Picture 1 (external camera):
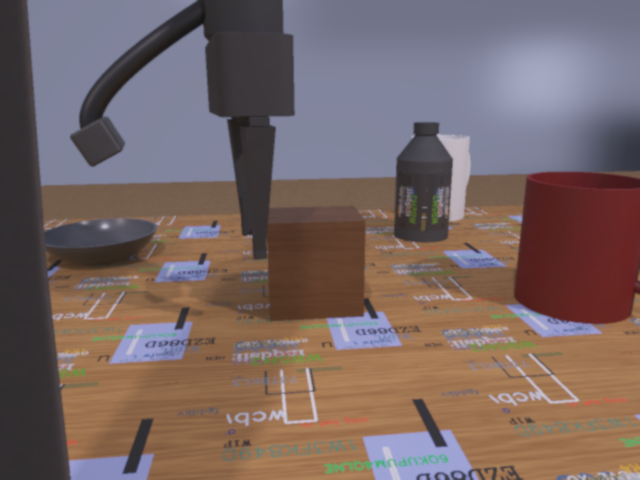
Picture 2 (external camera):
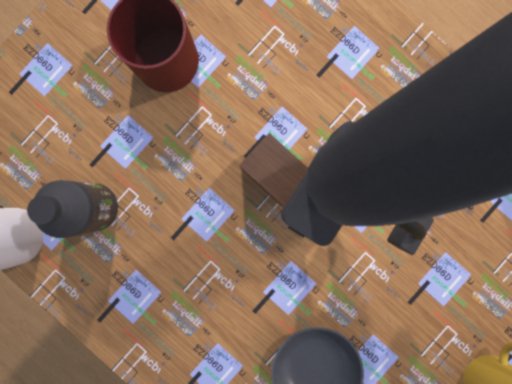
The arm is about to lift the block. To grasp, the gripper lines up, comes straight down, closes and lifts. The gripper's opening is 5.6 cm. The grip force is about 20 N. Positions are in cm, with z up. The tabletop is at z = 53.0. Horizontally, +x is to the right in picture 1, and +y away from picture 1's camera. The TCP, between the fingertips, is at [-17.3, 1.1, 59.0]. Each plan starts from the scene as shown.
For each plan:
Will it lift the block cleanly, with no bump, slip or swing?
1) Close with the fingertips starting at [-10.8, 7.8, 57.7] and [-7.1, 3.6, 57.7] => No.
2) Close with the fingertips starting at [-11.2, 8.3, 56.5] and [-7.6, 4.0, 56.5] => No.
